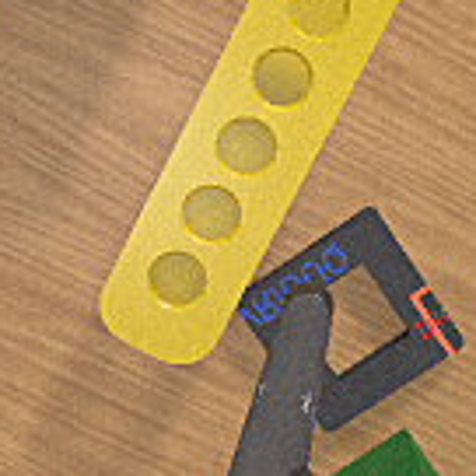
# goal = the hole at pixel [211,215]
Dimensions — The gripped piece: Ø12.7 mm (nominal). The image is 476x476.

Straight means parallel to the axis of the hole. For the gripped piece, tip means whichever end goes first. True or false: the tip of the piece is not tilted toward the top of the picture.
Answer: False
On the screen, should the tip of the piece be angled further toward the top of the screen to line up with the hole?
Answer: No
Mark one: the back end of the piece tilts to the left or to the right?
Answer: left
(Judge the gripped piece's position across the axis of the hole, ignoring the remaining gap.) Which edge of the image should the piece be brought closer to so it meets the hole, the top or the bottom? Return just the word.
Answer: top
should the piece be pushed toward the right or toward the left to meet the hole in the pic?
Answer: toward the left
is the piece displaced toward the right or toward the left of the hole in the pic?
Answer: toward the right
